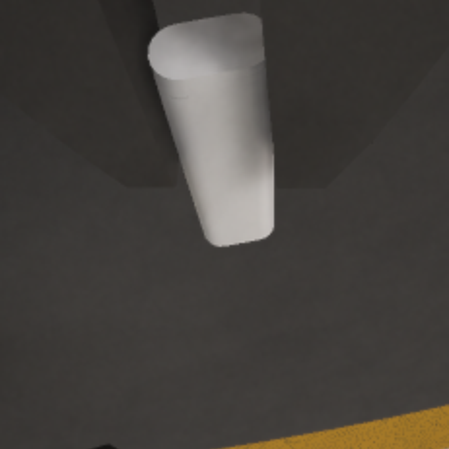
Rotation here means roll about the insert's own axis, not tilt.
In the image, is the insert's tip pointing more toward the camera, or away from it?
Away

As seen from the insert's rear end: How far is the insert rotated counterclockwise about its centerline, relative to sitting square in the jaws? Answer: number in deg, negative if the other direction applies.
12.0
